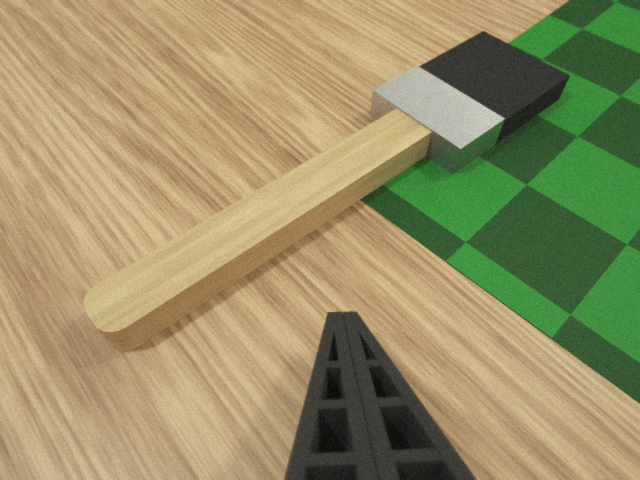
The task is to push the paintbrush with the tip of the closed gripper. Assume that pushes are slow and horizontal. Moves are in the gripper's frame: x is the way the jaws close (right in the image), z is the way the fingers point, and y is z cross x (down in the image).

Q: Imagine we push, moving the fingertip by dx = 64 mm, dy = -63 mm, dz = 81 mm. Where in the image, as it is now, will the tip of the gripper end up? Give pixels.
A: [482, 97]

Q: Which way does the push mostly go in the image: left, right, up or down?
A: up

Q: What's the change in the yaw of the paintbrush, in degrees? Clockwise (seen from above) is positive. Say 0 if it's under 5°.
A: -14
